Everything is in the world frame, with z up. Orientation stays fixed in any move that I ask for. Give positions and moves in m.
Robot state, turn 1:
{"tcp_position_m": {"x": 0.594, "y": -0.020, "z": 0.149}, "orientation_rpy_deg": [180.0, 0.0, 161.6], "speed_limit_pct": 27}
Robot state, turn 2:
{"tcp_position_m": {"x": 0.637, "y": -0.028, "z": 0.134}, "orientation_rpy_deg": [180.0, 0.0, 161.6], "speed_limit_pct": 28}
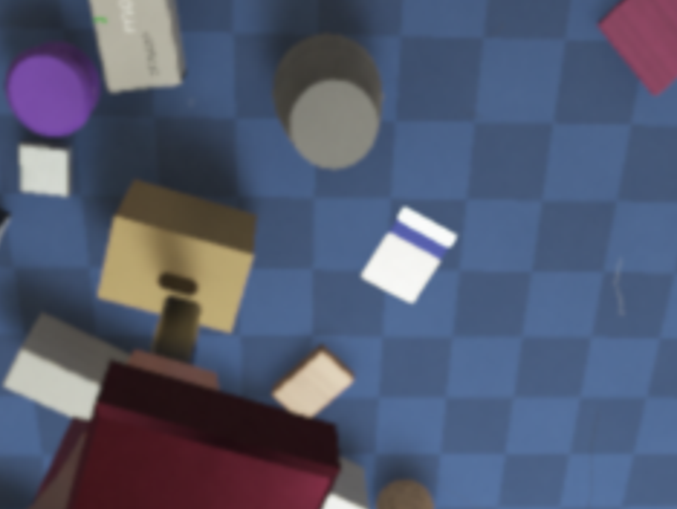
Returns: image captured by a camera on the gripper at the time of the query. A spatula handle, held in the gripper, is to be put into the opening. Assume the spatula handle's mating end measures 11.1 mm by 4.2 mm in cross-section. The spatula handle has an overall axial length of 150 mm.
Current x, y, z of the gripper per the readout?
{"x": 0.637, "y": -0.028, "z": 0.134}

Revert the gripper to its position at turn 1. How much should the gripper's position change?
{"x": -0.043, "y": 0.008, "z": 0.015}

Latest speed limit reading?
28%
